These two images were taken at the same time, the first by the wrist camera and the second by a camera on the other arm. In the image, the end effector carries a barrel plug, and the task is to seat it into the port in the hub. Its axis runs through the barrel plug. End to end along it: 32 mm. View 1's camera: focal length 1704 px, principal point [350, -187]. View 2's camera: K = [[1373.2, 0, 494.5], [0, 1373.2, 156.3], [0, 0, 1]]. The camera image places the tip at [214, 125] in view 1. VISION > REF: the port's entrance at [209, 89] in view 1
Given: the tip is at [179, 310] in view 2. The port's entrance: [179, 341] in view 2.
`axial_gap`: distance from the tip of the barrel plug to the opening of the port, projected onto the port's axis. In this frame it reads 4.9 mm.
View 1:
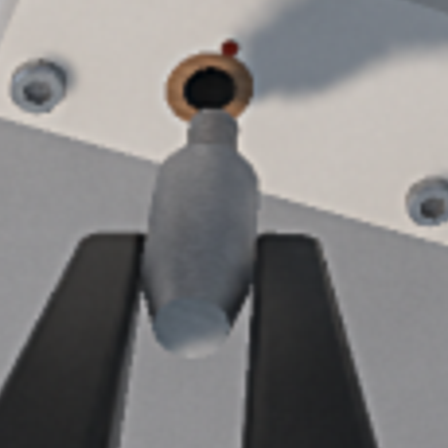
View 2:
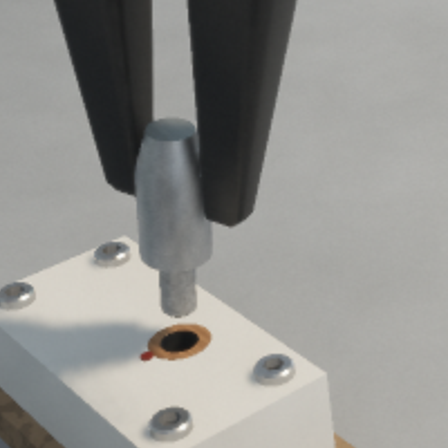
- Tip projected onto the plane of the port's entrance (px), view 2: [183, 336]
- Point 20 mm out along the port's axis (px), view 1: [221, 200]
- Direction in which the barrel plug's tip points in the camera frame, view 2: [-0.08, 0.86, 0.50]
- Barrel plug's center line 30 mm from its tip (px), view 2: [171, 142]
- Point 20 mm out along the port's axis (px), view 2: [160, 230]

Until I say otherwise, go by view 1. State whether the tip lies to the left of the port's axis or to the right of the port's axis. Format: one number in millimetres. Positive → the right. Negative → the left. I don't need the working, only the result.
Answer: 0.1

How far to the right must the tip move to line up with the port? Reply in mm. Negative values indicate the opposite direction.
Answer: -0.1

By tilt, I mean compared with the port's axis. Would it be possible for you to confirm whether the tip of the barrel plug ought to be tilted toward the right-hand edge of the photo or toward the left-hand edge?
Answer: It ought to be tilted toward the left-hand edge.
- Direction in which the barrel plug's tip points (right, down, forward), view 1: [-0.01, -0.41, 0.91]
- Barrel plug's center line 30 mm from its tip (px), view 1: [192, 311]

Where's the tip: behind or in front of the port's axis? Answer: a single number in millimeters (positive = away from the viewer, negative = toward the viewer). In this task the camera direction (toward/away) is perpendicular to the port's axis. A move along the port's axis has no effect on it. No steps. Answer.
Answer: 1.4
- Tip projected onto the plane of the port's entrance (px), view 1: [211, 99]

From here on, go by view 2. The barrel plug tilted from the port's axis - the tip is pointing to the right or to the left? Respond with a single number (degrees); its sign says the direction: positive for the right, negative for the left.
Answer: -5

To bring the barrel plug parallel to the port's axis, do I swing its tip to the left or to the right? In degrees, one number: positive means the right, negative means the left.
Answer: 5
